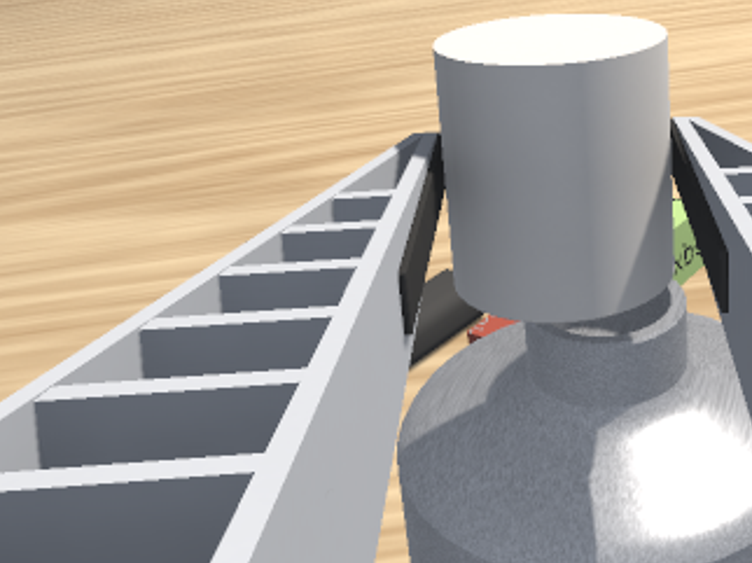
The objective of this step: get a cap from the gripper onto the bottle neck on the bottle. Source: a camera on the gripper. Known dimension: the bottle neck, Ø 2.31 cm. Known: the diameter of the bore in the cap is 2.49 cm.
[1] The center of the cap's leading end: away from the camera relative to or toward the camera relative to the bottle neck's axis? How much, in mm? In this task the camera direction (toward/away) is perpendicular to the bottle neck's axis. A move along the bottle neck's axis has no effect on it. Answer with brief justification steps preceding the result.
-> Leading end at (564, 273), bottle neck at (604, 299)
Gap along the axis ≈ 11.2 mm
Pushed straight on, it lands at (569, 348)
Its miss has a component of 46.9 px toward the camera
Scale that way ≈ 3.95 px/mm
Offset = 46.9 / 3.95 = 11.9 mm
=> 11.9 mm toward
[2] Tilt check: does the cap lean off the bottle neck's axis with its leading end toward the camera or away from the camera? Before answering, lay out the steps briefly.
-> Leading end at (564, 273)
30 mm back along its center line: (551, 44)
If it were straight, that would be at (551, 49)
The difference has a component of 6.7 px away from the camera
At about 2.57 px/mm, that's 6.7 / 2.57 = 2.6 mm
Its rear end leans asin(2.6 / 30) = 5° that way, so its leading end points toward the camera
=> Toward
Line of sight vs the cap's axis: 66°
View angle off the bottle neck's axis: 59°
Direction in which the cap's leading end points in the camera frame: [0.04, 0.96, 0.28]
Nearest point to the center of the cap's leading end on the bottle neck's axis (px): (601, 228)
